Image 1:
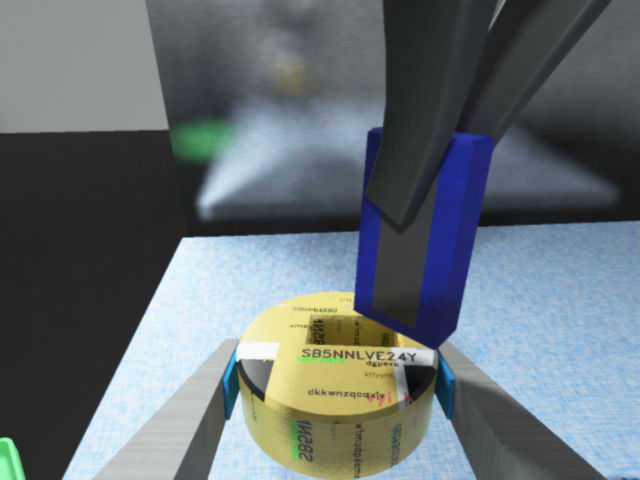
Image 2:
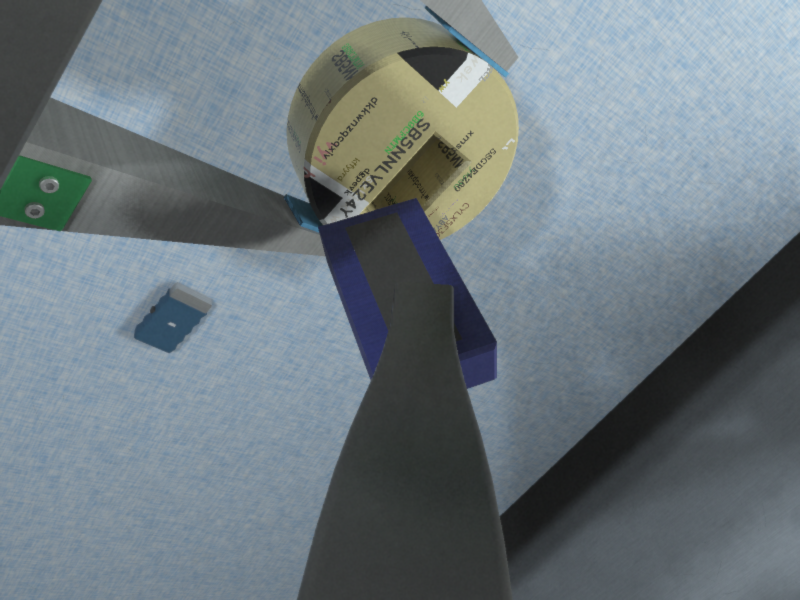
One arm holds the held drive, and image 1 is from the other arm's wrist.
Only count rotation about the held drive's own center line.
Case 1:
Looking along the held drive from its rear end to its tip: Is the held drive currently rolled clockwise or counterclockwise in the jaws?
Counterclockwise
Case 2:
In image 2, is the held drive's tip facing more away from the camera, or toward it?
Away
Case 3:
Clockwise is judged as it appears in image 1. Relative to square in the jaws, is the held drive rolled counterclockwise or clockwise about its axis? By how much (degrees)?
11 degrees counterclockwise
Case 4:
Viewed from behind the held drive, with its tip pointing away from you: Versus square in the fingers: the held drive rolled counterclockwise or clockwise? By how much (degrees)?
11 degrees counterclockwise
